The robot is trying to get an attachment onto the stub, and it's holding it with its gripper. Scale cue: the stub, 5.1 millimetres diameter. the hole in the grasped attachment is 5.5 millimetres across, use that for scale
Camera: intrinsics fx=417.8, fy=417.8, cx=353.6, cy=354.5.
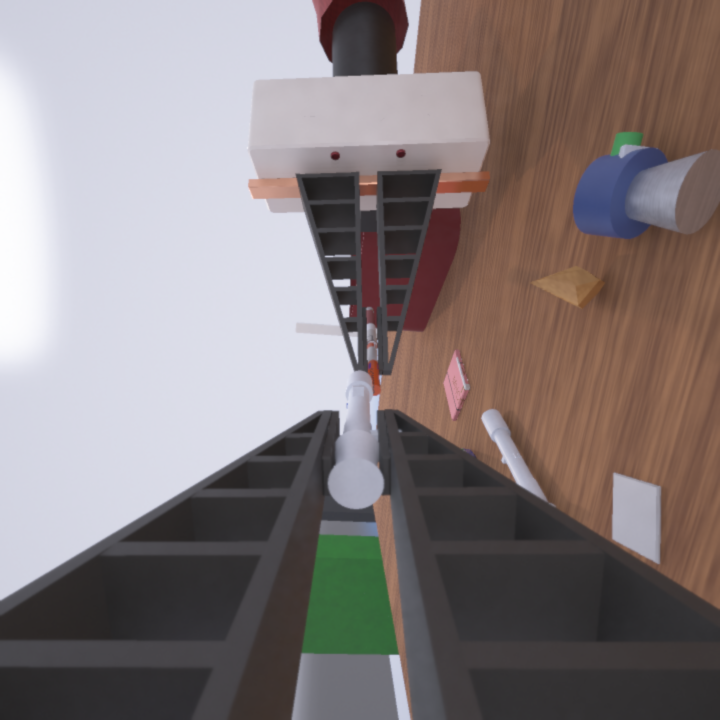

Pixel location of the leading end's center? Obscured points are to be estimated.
x=359, y=382

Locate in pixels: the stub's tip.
x=374, y=390

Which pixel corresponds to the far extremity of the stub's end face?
x=374, y=396

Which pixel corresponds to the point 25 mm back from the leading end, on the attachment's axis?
x=358, y=401

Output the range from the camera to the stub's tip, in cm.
17.5 cm

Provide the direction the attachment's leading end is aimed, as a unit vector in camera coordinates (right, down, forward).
[0.02, -0.20, 0.98]

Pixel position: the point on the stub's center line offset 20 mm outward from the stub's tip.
x=376, y=411

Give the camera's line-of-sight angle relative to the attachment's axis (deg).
15 degrees

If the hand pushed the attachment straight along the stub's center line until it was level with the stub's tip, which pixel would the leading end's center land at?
x=359, y=381

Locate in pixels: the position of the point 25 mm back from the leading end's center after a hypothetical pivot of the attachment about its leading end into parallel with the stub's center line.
x=359, y=408

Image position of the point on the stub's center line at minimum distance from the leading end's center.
x=374, y=391

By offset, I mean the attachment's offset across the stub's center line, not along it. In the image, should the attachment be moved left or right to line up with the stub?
Right

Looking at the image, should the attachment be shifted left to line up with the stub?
No

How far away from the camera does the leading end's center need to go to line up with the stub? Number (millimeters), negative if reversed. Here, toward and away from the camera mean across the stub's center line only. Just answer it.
4

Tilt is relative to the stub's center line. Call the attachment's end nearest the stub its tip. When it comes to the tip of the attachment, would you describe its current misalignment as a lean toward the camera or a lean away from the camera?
Away

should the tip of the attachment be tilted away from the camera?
no
